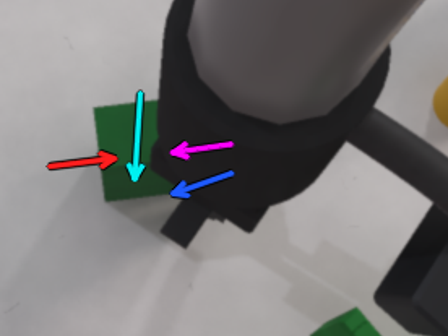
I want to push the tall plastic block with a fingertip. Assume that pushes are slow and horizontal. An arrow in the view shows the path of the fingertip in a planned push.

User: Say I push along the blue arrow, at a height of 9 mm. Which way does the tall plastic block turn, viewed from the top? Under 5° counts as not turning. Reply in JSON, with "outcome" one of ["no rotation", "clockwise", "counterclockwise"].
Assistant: {"outcome": "clockwise"}

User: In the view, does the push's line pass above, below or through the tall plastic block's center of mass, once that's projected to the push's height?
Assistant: Below it

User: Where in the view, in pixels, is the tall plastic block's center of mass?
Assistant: (146, 152)

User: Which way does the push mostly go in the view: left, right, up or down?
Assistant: left

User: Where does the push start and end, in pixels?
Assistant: From (231, 173) to (173, 193)
